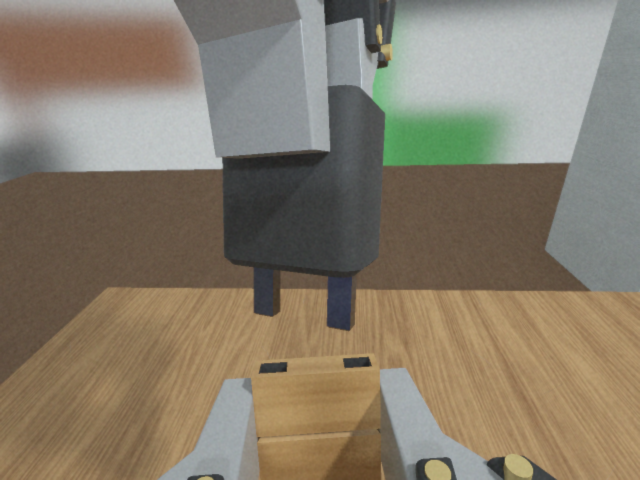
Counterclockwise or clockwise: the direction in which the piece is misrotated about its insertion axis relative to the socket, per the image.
clockwise

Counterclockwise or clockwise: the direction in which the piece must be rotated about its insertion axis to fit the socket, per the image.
counterclockwise

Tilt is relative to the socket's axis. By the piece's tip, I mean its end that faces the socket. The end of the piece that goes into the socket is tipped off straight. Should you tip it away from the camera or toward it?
away

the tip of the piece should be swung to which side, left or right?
right

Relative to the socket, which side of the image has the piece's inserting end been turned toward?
Left

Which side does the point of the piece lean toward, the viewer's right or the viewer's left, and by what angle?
The viewer's left, 4°

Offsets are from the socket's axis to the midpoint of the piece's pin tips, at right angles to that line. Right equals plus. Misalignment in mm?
-2.9 mm

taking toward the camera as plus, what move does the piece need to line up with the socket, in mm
+4.6 mm

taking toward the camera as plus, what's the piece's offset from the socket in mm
-4.6 mm
